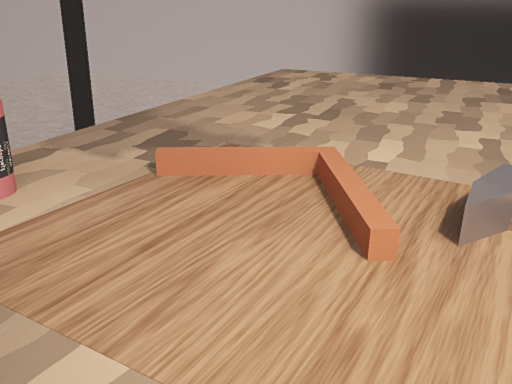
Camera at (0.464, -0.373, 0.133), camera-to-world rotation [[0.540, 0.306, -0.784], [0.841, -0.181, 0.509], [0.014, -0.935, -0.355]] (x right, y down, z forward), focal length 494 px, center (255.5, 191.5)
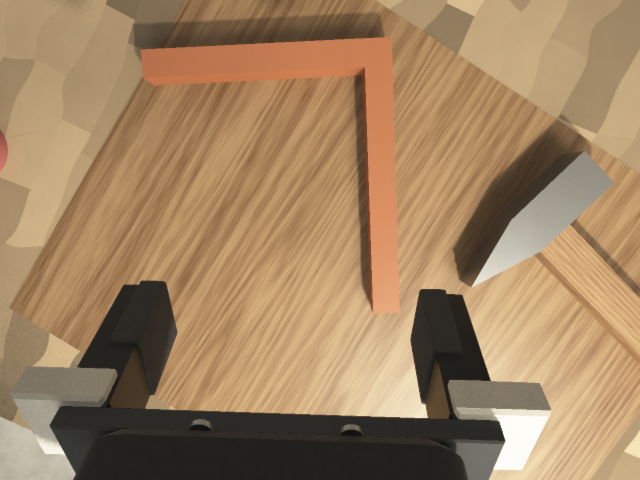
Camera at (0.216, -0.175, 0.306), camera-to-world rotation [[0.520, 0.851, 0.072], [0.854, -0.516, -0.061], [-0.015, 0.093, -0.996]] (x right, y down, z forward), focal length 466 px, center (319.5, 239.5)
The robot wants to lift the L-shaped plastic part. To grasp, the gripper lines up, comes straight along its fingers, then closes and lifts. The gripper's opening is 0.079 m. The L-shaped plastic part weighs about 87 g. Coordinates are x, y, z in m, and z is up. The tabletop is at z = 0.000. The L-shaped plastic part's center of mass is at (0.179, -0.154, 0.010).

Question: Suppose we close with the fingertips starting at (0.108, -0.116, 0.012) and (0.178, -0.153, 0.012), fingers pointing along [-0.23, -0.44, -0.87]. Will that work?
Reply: Yes
